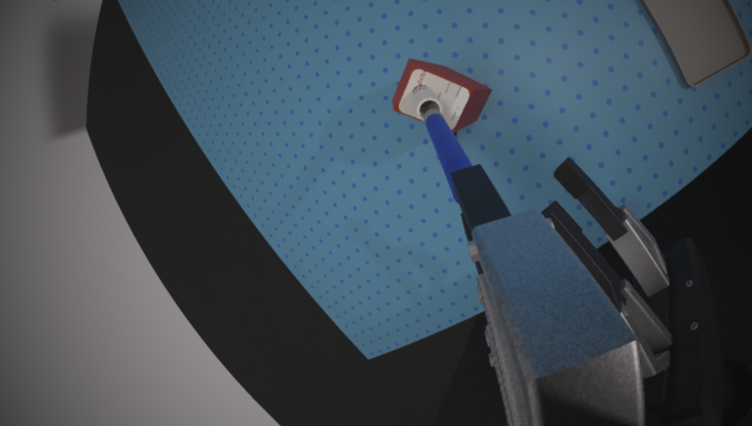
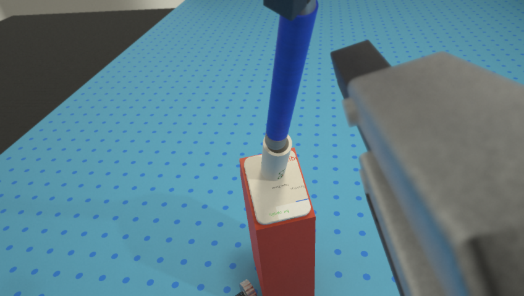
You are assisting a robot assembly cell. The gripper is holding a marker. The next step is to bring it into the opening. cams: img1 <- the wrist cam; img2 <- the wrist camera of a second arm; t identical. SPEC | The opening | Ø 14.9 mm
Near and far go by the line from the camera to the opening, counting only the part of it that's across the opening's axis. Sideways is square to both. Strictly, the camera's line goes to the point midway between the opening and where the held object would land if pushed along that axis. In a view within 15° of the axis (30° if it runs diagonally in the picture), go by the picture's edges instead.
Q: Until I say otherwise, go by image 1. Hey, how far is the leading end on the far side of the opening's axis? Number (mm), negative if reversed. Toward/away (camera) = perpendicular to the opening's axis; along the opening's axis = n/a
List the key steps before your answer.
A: Image 1: leading end at (432, 117), opening at (429, 110)
Image 2: leading end at (275, 141), opening at (277, 142)
Let g be the gap along the axis, d the offset away from image 1's camera, and s the offset to the right in image 1
s ≈ -0.7 mm
In image 1 it looks 5.7 mm out along the axis: 0.31 g + 0.95 d = 5.7
In image 2 it looks 0.9 mm out along the axis: 0.44 g - 0.86 d - 0.27 s = 0.9
Solving: g = 8.1 mm, d = 3.3 mm
=> 3.3
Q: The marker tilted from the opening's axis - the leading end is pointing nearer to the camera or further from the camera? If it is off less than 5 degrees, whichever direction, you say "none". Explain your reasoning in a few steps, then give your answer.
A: If it were straight, the marker would be seen about 19° from end-on
It's seen about 18° from end-on
Its rear end leans 19 - 18 = 1° nearer to the camera, so its leading end points further from the camera
=> none
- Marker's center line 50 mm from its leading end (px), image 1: (445, 142)
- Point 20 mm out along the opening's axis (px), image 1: (433, 118)
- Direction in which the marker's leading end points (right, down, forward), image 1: [0.01, -0.55, 0.84]
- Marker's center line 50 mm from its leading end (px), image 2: (283, 95)
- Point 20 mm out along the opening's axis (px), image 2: (280, 128)
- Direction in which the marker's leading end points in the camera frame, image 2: [-0.05, 0.44, 0.89]
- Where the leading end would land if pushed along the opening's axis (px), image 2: (274, 146)
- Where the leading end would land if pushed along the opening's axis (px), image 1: (430, 114)
